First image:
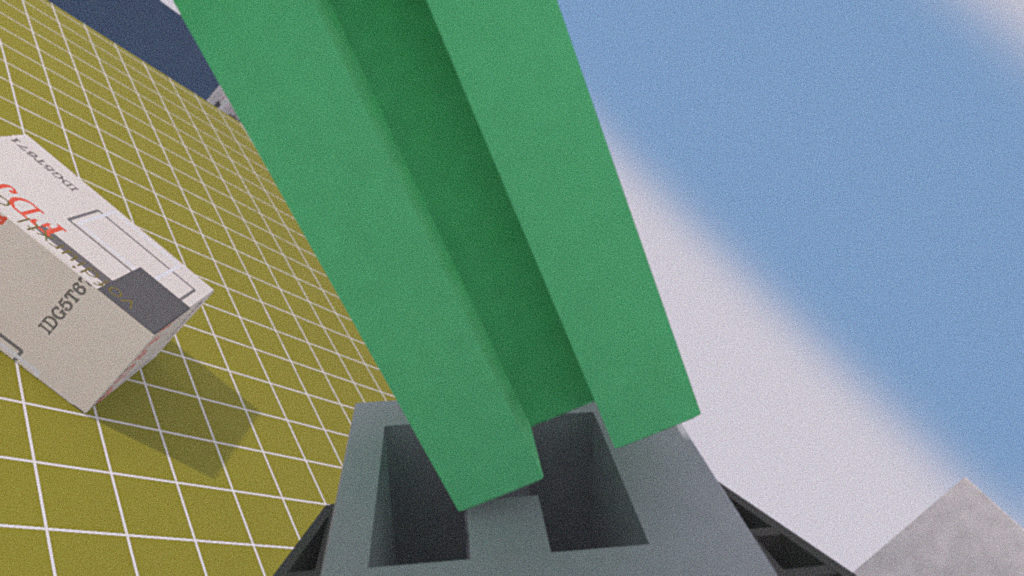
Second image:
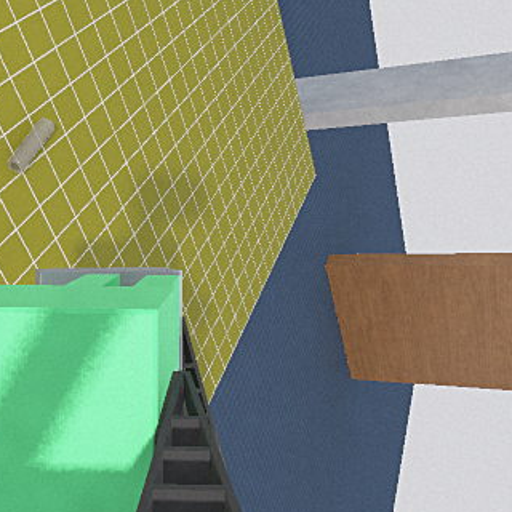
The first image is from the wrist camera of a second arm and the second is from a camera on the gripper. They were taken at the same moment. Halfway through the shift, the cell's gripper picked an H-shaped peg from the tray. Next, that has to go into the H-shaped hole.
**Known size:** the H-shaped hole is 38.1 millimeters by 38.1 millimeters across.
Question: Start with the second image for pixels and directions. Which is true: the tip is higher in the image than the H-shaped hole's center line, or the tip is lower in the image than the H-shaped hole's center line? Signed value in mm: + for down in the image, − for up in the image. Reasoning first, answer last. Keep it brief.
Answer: Tip at [134, 320], H-shaped hole at [103, 341]
Gap along the axis ≈ 8.0 mm
Pushed straight in, it lands at [130, 317]
Its miss has a component of 22.5 px up in the image
Scale that way ≈ 2.39 px/mm
Offset = 22.5 / 2.39 = 9.4 mm
Final answer: -9.4
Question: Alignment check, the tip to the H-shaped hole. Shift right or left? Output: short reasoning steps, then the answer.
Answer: Tip at [134, 320], H-shaped hole at [103, 341]
Gap along the axis ≈ 8.0 mm
Pushed straight in, it lands at [130, 317]
Its miss has a component of 26.7 px right
Scale that way ≈ 2.4 px/mm
Offset = 26.7 / 2.4 = 11.1 mm
Final answer: left
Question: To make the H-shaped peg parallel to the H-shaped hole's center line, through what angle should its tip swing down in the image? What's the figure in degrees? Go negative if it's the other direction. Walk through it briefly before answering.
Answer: Tip at [134, 320]
50 mm back along its center line: [106, 350]
If it were straight, that would be at [162, 336]
The difference has a component of 12.4 px down in the image
At about 2.99 px/mm, that's 12.4 / 2.99 = 4.1 mm
Its back end leans asin(4.1 / 50) = 5° that way, so its tip points up in the image
Final answer: 5
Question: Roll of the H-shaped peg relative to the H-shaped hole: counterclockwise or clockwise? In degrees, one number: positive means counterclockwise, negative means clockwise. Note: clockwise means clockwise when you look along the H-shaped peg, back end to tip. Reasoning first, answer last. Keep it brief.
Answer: Across its tip, its midline runs from [90, 319] to [177, 320]
Matched to the H-shaped hole, that would run from [90, 319] to [177, 320]
So it's rolled about 0°
Final answer: 0
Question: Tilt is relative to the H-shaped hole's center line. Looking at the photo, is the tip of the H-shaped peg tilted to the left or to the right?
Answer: To the right.
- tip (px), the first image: [559, 399]
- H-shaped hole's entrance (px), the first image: [499, 477]
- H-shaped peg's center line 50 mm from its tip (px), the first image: [436, 125]
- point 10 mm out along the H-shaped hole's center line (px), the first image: [497, 420]
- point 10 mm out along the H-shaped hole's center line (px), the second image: [107, 345]
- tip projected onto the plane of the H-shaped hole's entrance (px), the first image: [559, 441]
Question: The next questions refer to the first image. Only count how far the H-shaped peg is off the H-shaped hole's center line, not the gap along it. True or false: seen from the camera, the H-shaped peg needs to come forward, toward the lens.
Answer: True
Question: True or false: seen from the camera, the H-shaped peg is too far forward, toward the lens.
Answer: False
